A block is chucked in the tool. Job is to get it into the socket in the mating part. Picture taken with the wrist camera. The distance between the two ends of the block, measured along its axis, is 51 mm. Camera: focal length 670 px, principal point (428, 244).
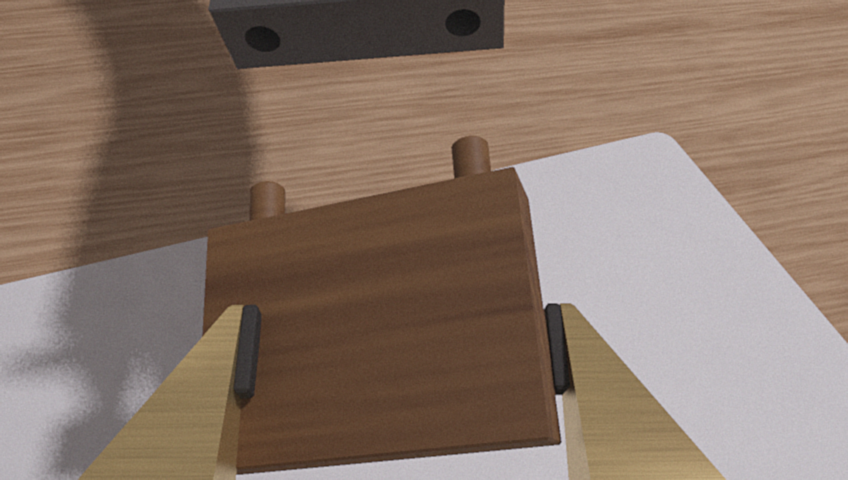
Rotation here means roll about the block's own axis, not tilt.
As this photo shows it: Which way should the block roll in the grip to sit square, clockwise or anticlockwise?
Clockwise
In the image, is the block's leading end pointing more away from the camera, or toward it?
Away
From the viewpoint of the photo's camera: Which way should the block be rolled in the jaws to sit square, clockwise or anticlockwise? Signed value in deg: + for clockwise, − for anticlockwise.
20
